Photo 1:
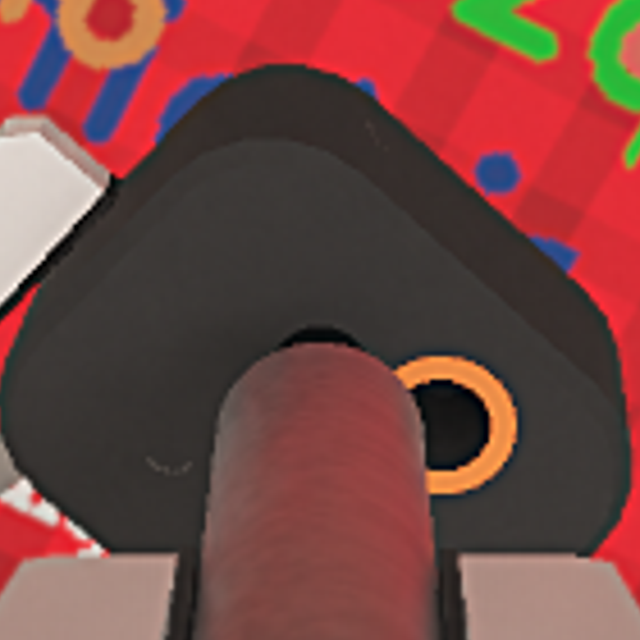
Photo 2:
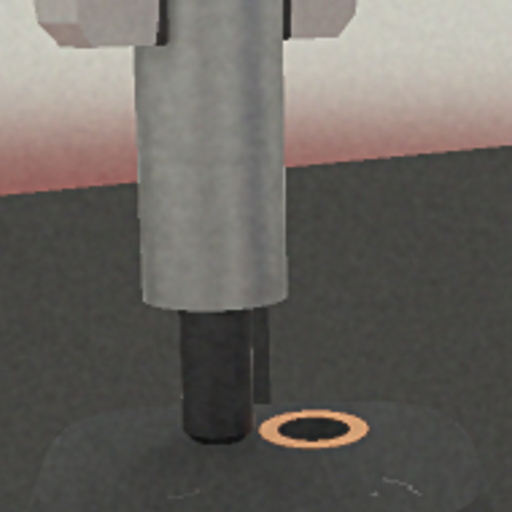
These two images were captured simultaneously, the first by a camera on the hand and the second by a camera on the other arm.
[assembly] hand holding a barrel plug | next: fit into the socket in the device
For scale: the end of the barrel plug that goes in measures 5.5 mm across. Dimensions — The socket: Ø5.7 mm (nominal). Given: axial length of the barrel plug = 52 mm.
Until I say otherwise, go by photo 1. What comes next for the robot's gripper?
Swing the barrel plug's tail end 3° to the left and 3° away from the viewer, pivoting on its tip. Shift the barrel plug 7.0 mm to the right and 3.0 mm away from the viewer. Then slide it straight in.
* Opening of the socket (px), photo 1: (441, 425)
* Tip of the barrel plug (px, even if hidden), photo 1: (320, 367)
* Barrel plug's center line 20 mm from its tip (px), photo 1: (318, 509)
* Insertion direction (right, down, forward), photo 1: [0.04, -0.34, 0.94]
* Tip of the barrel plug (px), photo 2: (218, 438)
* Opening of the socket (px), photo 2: (313, 429)
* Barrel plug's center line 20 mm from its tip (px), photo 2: (211, 176)
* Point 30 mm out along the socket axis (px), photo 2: (306, 36)
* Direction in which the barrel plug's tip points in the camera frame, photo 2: [0.01, 0.97, 0.24]
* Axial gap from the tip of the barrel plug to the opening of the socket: 0.2 mm
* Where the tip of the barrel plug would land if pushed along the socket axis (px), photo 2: (218, 441)
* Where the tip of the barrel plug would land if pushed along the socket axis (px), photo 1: (320, 366)
